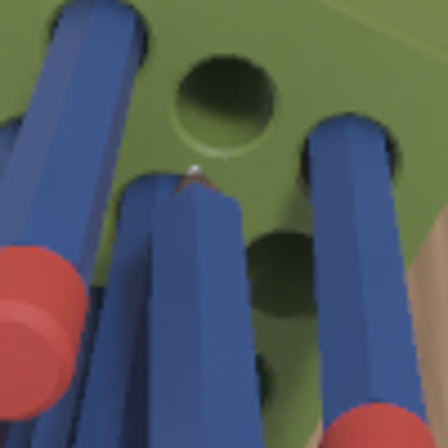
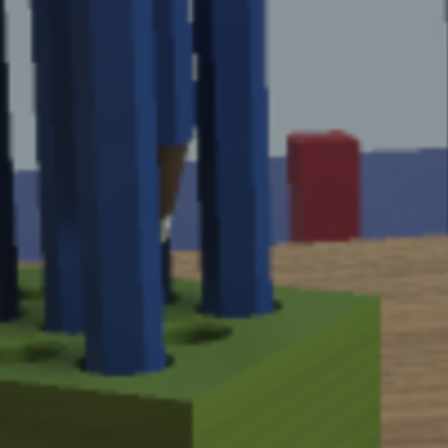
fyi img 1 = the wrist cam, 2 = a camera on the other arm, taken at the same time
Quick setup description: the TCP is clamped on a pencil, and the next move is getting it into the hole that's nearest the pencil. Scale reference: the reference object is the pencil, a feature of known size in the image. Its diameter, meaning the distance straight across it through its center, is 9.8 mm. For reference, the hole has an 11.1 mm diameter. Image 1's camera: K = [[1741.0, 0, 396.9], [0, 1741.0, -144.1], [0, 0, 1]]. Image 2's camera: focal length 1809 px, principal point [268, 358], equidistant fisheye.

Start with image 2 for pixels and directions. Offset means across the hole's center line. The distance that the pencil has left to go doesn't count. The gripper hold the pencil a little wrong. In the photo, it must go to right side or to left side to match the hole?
Right side
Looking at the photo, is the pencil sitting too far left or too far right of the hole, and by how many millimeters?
Too far left, 2 mm
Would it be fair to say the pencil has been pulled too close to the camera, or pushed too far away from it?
pushed
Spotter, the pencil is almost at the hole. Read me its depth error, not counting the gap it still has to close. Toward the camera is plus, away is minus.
-3 mm
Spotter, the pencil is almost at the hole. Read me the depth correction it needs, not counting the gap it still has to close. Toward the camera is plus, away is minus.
+3 mm
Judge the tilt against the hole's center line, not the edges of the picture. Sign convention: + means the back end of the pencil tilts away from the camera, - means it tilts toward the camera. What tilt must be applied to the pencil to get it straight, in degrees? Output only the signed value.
+3.6
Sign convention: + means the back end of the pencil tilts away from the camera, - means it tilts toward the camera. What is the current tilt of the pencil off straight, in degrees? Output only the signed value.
-3.6
